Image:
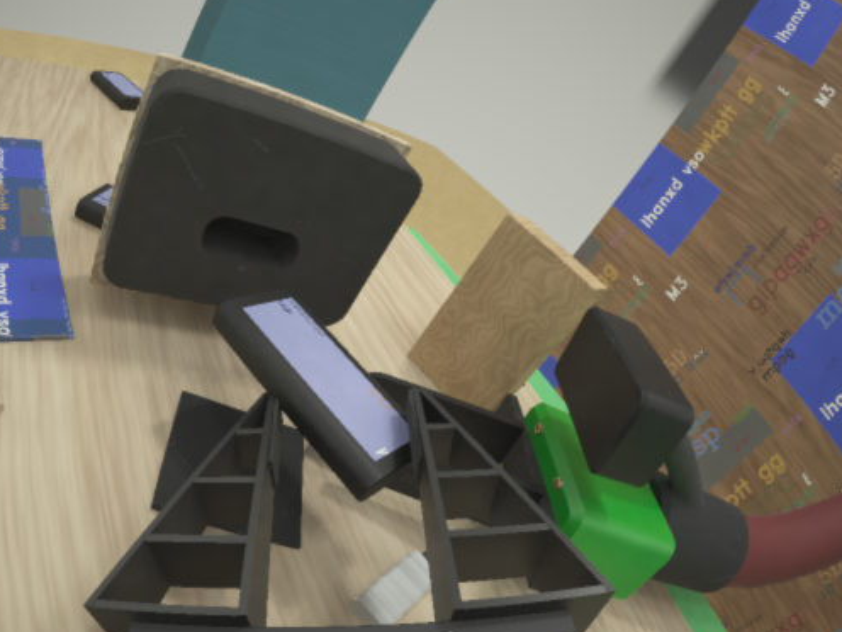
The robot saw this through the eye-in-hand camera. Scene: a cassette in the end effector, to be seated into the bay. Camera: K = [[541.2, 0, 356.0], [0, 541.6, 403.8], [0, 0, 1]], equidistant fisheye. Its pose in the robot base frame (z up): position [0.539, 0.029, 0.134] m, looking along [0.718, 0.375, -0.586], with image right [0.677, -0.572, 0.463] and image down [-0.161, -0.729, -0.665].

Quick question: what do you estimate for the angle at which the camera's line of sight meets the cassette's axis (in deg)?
59
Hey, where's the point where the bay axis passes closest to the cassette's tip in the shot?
(265, 292)
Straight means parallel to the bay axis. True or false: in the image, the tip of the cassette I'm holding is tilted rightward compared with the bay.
False
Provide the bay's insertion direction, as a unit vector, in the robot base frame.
[0.36, 0.93, 0.00]
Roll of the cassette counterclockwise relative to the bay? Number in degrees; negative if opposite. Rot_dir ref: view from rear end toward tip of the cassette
+3
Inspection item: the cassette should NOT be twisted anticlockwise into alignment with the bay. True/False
True
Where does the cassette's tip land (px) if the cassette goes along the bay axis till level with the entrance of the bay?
(240, 256)
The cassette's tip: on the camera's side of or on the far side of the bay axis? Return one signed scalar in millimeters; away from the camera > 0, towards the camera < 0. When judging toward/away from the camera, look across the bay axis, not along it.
+4
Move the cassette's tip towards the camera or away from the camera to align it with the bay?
towards
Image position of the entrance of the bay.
(251, 243)
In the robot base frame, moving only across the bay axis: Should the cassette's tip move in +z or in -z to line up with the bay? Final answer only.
+z
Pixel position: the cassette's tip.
(252, 306)
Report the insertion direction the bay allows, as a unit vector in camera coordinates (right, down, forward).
[-0.29, -0.74, 0.61]
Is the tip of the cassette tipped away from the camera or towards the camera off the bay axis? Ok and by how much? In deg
17 degrees towards
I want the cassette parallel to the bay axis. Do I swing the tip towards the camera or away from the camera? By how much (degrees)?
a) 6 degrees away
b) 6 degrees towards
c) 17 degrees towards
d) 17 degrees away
d
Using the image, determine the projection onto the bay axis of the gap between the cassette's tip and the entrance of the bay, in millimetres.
29
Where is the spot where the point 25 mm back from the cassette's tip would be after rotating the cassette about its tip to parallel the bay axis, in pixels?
(266, 360)
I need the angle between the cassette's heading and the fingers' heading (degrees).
45
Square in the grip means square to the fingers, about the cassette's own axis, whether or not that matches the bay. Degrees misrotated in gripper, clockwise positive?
+34°
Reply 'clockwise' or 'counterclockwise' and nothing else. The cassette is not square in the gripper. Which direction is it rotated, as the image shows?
clockwise
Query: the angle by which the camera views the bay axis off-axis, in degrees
33
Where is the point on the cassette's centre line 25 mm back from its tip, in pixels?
(300, 360)
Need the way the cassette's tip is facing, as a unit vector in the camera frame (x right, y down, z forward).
[-0.64, -0.72, 0.28]
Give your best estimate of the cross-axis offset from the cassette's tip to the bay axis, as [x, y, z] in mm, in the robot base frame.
[1.7, -0.7, 5.9]
